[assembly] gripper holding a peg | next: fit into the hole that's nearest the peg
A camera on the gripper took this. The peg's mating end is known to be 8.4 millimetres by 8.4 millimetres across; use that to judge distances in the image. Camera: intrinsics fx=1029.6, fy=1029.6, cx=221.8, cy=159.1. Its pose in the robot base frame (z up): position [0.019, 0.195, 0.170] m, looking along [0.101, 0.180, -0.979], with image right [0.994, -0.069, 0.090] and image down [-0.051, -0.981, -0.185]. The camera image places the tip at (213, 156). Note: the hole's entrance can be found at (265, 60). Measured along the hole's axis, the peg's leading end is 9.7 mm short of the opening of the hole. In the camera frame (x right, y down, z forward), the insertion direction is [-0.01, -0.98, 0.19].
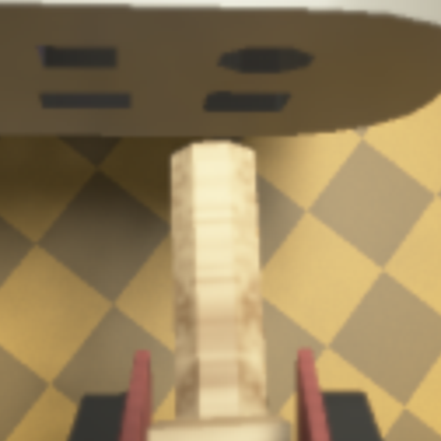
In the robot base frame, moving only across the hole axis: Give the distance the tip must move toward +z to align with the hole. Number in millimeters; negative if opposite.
2.1
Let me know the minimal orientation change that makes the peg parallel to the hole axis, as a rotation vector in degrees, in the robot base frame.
[12, -1, 0]
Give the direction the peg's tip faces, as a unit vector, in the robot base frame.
[0.05, 0.98, -0.20]
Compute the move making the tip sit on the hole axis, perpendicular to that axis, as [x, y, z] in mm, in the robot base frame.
[5.3, -0.3, 2.1]
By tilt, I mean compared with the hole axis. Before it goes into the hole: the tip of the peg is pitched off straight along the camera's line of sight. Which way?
Away from the lens
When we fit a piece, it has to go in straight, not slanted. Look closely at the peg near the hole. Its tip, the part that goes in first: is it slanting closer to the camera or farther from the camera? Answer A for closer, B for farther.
B
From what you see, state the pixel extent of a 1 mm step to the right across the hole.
9.7
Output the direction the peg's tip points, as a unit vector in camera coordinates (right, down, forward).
[-0.04, -0.92, 0.38]
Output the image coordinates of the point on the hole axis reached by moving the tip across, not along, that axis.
(267, 152)
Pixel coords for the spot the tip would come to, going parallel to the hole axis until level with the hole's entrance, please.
(212, 65)
